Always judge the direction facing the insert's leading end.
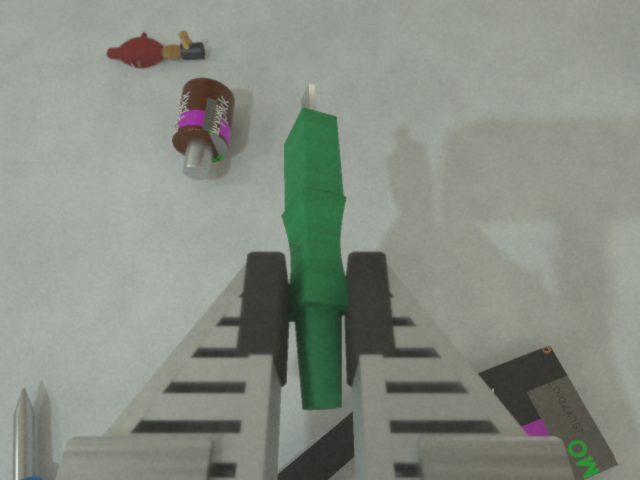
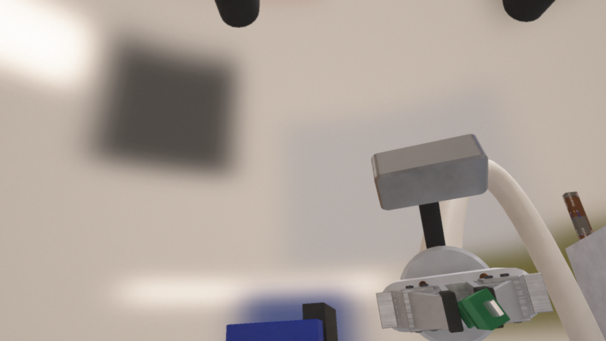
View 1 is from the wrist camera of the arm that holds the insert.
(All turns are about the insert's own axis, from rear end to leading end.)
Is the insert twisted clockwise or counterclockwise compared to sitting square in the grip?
Counterclockwise
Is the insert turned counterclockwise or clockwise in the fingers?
Counterclockwise
